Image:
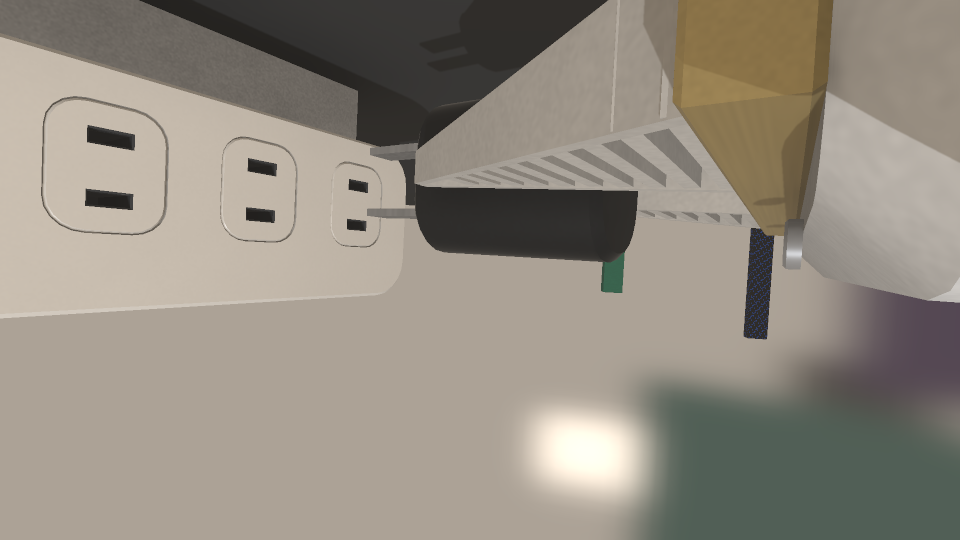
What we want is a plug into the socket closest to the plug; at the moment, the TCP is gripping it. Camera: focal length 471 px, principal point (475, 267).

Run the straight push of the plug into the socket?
Yes. It's lined up and straight, so slide it straight in.

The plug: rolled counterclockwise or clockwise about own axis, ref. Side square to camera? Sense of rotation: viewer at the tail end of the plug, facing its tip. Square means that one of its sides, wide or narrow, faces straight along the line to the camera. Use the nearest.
clockwise

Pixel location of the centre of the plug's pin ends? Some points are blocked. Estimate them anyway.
(378, 184)

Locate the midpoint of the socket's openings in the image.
(261, 191)

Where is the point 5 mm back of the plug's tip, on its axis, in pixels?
(395, 183)

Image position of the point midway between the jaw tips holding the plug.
(469, 182)

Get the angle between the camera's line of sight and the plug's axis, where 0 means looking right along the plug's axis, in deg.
44.8 degrees

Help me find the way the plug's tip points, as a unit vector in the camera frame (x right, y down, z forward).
[-0.83, -0.06, 0.55]

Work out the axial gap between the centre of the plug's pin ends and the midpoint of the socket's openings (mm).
43 mm

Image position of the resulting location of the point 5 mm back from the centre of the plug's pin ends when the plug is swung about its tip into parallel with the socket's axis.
(395, 183)

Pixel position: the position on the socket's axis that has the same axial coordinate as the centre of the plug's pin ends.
(378, 185)

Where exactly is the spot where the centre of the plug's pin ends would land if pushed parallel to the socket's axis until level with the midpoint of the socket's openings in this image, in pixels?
(261, 190)
